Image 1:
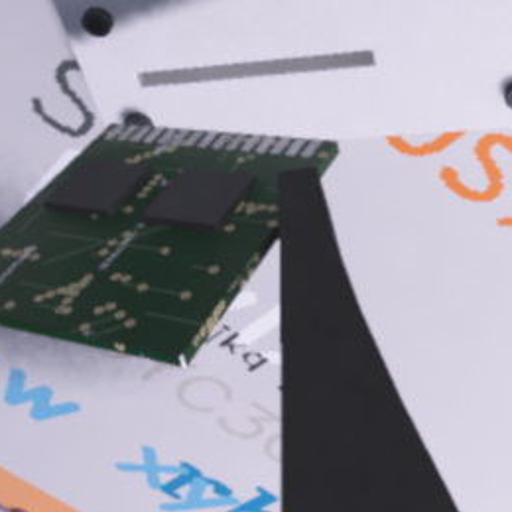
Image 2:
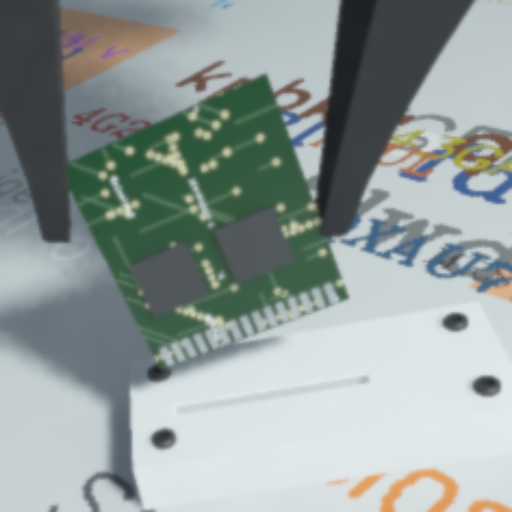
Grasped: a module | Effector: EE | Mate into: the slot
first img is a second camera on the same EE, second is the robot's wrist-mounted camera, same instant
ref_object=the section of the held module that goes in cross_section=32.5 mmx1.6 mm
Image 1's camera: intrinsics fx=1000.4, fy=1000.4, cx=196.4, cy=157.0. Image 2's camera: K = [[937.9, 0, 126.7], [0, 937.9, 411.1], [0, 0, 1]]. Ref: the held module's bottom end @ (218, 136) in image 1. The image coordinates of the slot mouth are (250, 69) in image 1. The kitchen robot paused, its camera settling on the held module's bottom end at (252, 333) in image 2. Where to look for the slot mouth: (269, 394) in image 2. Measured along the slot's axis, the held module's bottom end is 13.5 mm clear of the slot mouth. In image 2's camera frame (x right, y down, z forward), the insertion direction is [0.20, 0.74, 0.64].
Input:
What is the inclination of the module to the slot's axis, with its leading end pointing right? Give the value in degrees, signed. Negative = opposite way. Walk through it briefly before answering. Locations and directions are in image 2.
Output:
Leading end at (252, 333)
30 mm back along its center line: (180, 168)
If it were straight, that would be at (228, 165)
The difference has a component of 49.0 px left
At about 6.97 px/mm, that's 49.0 / 6.97 = 7.0 mm
Its tail end leans asin(7.0 / 30) = 13° that way, so its leading end points right
Answer: 13
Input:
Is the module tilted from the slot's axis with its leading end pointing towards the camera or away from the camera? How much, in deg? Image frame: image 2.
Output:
towards, 8 degrees
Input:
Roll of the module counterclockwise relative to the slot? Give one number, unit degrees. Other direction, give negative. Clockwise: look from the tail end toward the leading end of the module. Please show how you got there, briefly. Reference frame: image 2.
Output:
Across its leading end, its midline runs from (161, 368) to (349, 297)
Matched to the slot, that would run from (161, 368) to (349, 296)
So it's rolled about 0°
Answer: 0
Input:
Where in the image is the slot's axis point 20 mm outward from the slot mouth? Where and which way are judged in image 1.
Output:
(217, 167)
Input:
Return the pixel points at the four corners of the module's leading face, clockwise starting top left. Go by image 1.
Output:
(112, 122), (338, 140), (340, 151), (115, 132)
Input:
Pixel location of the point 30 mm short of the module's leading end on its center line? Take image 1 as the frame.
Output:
(86, 284)
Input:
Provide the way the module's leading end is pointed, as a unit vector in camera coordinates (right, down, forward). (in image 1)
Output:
[0.47, -0.53, 0.70]
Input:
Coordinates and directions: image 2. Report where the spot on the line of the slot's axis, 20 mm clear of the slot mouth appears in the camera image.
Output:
(256, 298)
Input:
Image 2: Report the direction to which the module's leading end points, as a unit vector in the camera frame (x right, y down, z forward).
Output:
[0.42, 0.77, 0.48]
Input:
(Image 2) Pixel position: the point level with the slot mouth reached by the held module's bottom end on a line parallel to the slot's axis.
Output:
(261, 396)
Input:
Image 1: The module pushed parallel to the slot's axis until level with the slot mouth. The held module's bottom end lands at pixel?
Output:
(240, 72)
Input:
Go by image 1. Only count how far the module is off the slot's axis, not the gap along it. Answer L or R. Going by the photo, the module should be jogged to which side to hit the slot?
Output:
R
